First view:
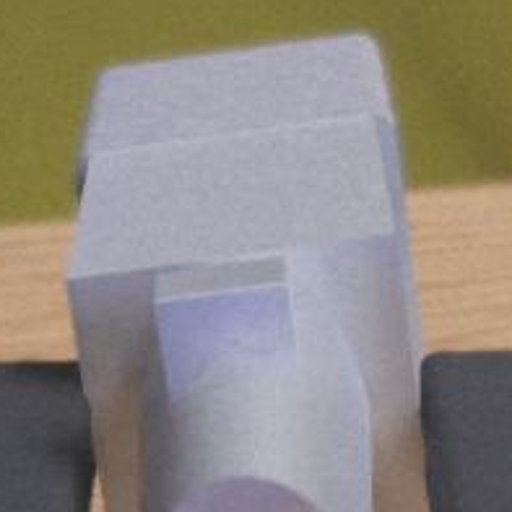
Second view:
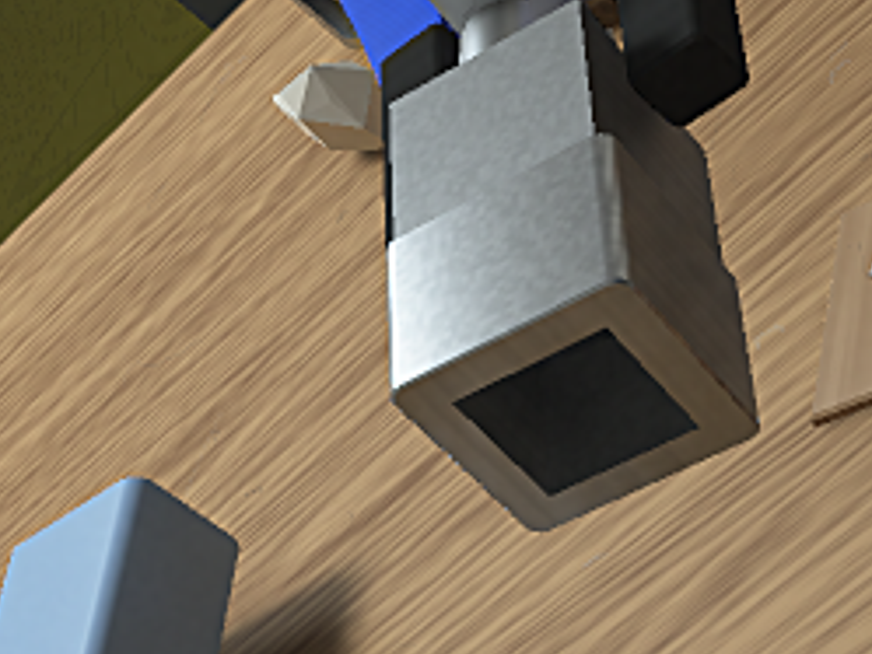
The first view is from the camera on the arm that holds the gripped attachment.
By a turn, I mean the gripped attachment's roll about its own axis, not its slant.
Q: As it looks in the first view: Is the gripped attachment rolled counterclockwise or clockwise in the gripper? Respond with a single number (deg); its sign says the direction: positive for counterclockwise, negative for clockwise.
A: 7
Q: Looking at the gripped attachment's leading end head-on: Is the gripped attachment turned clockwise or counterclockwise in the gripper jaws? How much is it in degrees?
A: 7° clockwise
